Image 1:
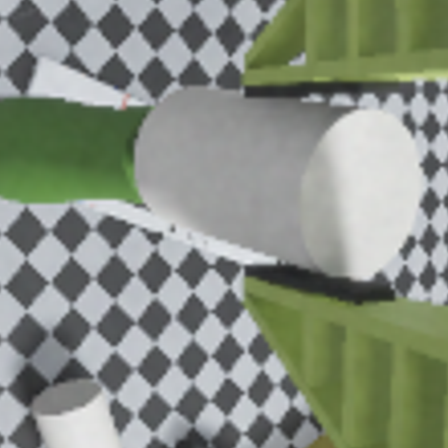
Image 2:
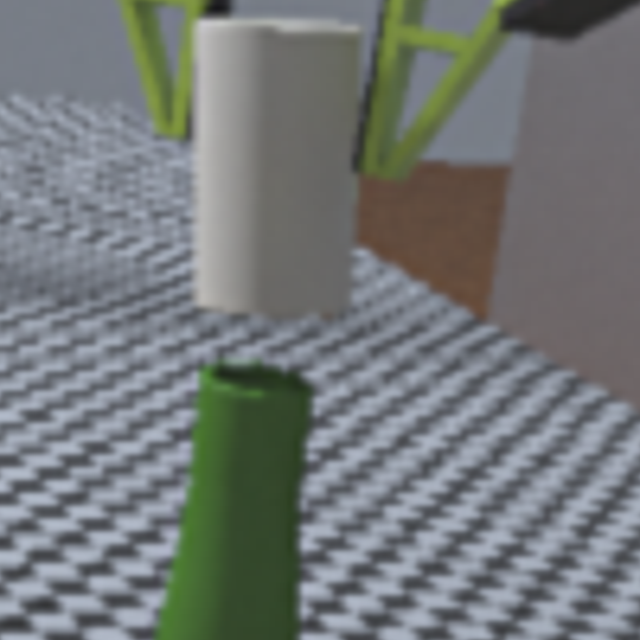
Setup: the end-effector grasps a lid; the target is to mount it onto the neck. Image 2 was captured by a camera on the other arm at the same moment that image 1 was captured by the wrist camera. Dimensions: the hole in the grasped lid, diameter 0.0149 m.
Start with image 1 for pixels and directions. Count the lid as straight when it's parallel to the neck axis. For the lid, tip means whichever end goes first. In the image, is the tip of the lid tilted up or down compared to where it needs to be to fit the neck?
up
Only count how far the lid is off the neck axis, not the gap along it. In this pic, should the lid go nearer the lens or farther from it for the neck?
Farther
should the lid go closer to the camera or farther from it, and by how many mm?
farther from the camera, 1.9 mm
